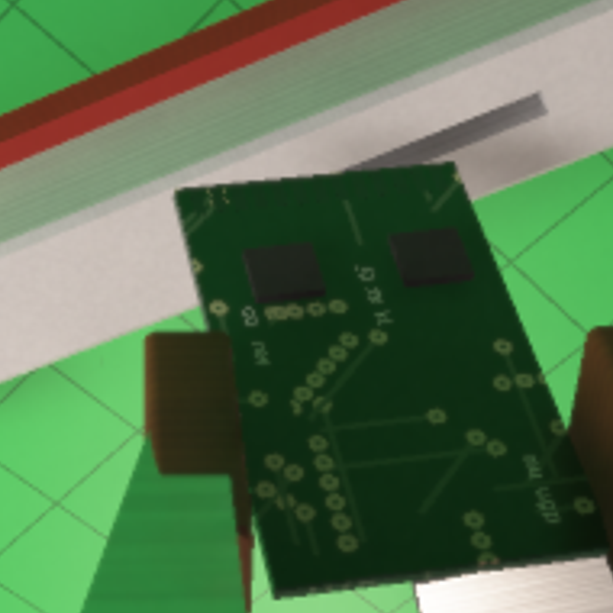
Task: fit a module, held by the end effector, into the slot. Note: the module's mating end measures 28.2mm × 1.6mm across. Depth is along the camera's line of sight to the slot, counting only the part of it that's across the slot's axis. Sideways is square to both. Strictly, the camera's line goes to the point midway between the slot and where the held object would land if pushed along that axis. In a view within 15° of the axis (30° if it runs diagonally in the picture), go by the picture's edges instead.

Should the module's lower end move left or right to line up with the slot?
Right

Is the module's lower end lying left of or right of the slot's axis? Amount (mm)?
Left, 9.7 mm

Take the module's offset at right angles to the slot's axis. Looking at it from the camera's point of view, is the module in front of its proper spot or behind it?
front

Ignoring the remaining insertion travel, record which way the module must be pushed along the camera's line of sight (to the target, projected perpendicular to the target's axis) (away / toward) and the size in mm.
Away, 6.2 mm

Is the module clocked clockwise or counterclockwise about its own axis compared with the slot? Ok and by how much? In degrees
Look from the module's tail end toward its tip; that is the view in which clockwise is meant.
Clockwise, 23.5°

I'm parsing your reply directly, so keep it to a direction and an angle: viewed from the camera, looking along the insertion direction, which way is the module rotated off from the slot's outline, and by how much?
clockwise 23.5°

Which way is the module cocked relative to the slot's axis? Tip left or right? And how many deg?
Left, 1.7°

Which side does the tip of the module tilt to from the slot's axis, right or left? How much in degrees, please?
Left, 1.7°

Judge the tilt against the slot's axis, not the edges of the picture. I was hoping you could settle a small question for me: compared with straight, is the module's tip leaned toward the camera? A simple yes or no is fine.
Yes

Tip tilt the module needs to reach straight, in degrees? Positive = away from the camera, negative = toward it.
+19.1°
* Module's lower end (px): (314, 179)
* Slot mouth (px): (408, 156)
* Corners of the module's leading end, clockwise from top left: (173, 187), (453, 159), (450, 171), (172, 199)
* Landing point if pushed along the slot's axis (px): (303, 136)
